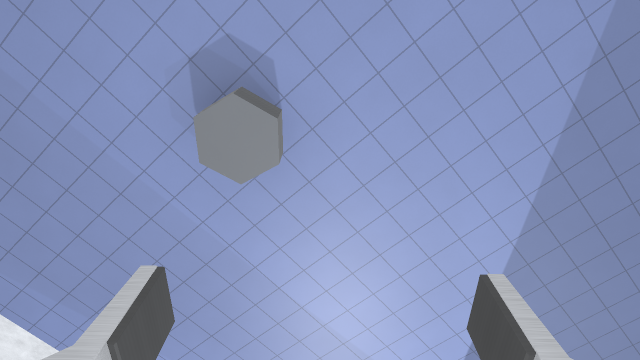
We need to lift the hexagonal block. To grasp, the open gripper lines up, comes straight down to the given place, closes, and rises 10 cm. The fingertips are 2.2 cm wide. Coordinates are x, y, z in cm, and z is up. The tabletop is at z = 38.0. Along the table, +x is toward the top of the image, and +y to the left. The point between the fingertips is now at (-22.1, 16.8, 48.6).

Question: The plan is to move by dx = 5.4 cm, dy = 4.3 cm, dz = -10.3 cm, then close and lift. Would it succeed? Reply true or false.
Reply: false

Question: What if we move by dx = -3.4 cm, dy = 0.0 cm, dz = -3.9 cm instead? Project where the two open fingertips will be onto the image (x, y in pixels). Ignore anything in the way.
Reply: (216, 292) and (427, 298)

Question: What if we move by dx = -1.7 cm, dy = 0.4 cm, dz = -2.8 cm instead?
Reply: (194, 279) and (429, 285)

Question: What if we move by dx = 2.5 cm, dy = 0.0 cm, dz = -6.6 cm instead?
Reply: (217, 150) and (428, 155)

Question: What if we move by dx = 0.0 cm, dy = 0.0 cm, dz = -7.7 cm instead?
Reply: (228, 189) and (416, 194)

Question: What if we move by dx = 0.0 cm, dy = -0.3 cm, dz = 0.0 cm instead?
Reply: (180, 294) and (482, 301)

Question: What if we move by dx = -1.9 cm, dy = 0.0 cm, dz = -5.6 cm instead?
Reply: (222, 243) and (422, 248)

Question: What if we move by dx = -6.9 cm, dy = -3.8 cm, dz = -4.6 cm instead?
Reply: (302, 338) and (491, 343)

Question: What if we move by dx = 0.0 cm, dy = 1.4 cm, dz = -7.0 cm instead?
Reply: (196, 195) and (390, 199)
